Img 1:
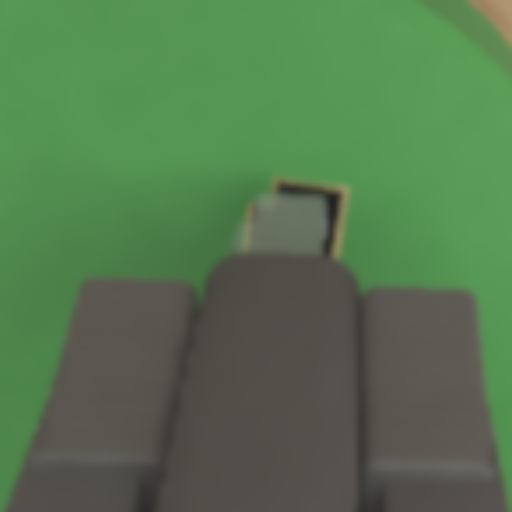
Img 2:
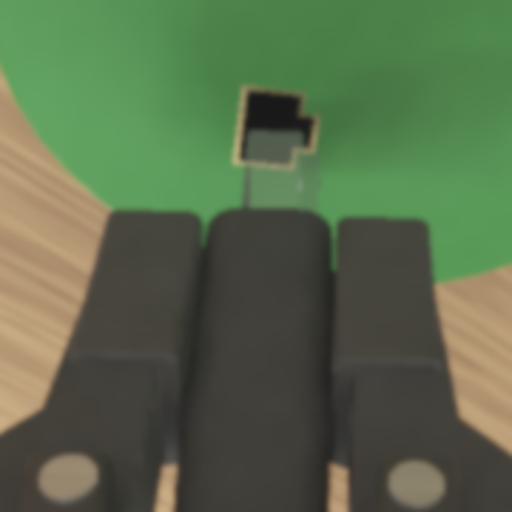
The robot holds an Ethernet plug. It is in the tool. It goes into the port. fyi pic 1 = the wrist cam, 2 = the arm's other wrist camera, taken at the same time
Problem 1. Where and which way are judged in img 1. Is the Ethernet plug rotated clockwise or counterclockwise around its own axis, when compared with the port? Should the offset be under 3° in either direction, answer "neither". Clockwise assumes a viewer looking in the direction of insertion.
Counterclockwise

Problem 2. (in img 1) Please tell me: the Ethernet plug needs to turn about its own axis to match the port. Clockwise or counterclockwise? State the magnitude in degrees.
Clockwise, 7°

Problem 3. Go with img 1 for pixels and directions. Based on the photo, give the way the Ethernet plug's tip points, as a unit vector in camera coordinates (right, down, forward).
[-0.03, -0.46, 0.89]

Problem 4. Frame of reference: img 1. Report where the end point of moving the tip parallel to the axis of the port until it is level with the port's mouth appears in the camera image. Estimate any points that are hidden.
(293, 221)

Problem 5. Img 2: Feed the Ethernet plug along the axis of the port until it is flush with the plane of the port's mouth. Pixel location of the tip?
(277, 139)

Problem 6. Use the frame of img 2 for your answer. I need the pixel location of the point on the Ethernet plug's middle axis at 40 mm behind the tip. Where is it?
(258, 430)

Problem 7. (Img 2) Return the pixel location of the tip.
(275, 166)

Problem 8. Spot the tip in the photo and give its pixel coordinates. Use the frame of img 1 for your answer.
(290, 245)

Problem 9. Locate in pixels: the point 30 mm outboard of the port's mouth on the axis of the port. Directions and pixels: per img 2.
(255, 304)

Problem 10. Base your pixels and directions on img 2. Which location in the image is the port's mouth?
(269, 128)

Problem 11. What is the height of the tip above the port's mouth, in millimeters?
5 mm

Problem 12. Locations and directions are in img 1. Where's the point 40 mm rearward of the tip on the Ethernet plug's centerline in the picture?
(264, 488)

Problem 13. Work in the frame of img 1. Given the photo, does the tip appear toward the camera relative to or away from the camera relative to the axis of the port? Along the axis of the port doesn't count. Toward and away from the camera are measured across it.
Toward

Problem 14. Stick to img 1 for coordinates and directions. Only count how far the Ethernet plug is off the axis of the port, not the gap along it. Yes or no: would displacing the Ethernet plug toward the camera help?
No

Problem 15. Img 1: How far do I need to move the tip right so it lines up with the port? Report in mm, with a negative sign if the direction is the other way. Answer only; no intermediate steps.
1

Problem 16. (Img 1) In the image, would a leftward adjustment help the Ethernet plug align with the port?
No

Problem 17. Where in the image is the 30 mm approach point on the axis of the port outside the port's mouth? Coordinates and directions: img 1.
(288, 396)

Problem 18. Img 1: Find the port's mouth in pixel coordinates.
(303, 236)
